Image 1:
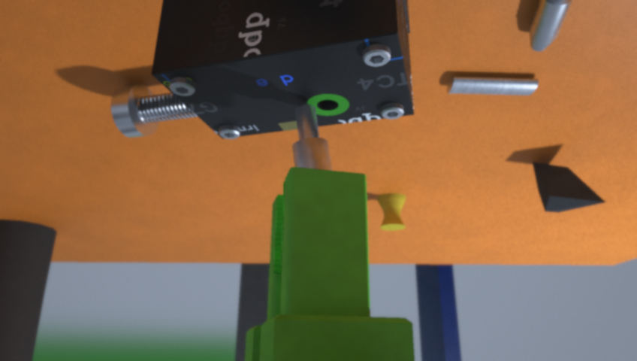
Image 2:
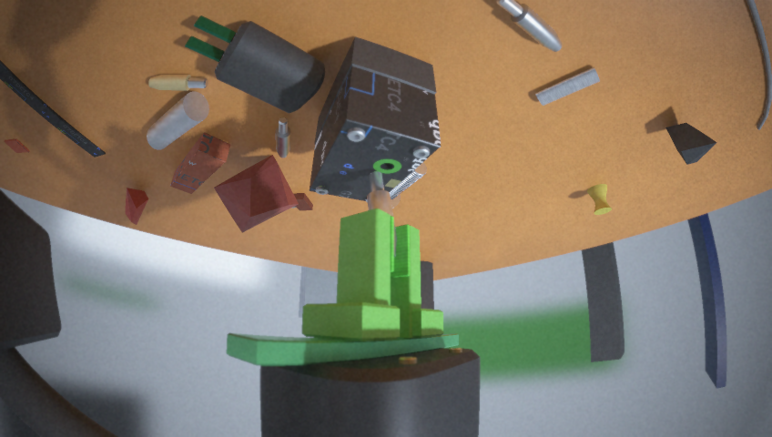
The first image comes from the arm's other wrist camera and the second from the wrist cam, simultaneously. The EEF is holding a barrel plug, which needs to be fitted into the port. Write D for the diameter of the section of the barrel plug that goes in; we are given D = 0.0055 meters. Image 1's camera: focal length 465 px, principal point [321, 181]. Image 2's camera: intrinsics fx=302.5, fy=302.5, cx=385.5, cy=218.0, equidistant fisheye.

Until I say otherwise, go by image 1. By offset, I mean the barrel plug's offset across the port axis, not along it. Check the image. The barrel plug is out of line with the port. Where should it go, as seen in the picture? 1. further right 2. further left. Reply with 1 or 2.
1

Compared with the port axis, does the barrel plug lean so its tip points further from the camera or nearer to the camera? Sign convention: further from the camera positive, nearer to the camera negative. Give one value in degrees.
-4

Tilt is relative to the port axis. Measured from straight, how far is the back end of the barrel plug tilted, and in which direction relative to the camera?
4°, away from the camera

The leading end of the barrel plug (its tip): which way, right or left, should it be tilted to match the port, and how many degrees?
Right, 8°

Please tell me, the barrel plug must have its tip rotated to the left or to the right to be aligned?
To the right.

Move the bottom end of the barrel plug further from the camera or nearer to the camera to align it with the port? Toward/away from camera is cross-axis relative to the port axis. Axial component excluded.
further

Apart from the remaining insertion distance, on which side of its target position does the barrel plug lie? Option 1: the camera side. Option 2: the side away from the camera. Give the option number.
1
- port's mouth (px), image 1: [327, 105]
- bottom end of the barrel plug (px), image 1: [304, 106]
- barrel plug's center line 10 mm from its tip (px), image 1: [309, 141]
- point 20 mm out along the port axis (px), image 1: [327, 173]
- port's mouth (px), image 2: [387, 166]
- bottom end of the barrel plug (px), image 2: [375, 173]
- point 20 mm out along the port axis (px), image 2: [387, 210]
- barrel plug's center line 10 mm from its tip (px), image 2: [378, 193]
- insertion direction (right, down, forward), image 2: [0.01, -0.94, 0.35]
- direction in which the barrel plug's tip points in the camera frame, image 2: [-0.13, -0.90, 0.41]
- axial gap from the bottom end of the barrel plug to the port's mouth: 1.4 mm
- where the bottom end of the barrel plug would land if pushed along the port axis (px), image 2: [375, 170]
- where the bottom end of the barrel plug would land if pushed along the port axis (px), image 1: [305, 102]

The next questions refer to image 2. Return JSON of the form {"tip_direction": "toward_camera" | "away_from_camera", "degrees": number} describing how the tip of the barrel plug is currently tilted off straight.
{"tip_direction": "away_from_camera", "degrees": 4}
